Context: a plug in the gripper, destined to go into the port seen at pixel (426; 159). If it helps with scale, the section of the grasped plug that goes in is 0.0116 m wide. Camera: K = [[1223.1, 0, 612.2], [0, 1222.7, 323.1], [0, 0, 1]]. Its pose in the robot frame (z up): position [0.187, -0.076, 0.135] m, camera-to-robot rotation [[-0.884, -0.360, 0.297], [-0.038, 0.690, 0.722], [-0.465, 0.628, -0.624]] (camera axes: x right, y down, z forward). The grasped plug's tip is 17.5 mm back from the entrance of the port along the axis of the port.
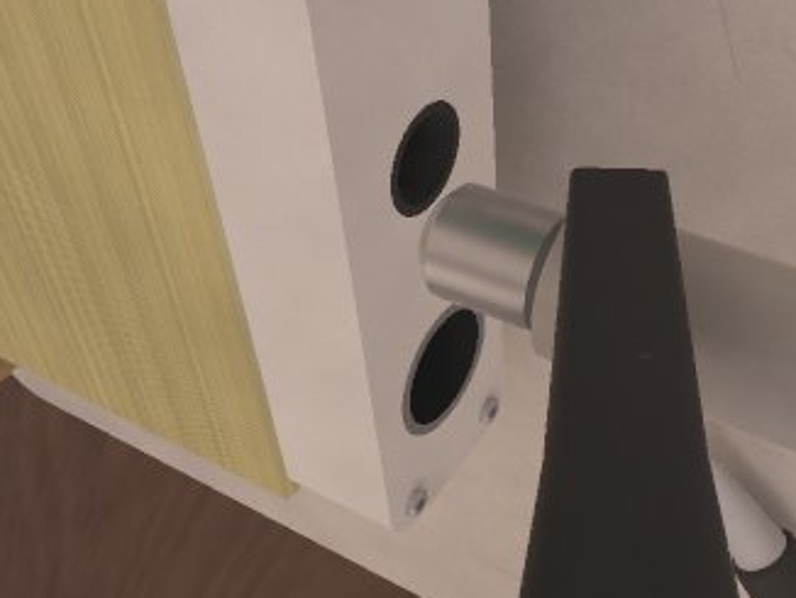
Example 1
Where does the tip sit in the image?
(440, 234)

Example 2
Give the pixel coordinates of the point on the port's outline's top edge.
(443, 113)

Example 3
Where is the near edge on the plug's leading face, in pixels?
(422, 228)

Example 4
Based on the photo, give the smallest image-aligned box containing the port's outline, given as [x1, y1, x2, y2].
[397, 111, 453, 206]

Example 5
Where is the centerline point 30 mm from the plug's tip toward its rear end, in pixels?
(729, 335)

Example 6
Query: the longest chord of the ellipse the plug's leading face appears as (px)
83 px

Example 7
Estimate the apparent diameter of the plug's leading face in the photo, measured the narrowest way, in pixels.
37 px

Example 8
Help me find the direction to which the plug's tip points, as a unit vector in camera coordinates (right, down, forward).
[-0.90, -0.32, 0.29]

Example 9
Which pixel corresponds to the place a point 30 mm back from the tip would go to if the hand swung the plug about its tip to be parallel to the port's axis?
(724, 348)

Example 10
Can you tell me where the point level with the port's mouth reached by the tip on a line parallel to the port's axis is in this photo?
(294, 176)

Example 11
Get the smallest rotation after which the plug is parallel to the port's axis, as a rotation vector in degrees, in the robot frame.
[0, 2, -1]

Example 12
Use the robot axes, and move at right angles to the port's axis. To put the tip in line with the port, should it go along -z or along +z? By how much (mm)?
-z, 22.0 mm

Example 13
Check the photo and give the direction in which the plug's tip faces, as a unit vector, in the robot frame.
[1.00, 0.02, 0.04]

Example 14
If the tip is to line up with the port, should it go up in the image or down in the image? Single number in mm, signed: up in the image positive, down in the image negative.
6.9

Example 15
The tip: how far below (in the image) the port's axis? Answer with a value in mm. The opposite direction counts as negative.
6.9

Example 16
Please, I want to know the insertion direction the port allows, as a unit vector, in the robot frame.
[1.00, 0.00, 0.00]

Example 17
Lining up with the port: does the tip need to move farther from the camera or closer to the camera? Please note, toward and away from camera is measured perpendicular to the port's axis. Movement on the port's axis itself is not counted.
Farther

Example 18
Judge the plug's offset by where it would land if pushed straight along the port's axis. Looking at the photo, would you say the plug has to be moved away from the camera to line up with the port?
Yes

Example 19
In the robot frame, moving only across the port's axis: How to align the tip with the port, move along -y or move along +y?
+y
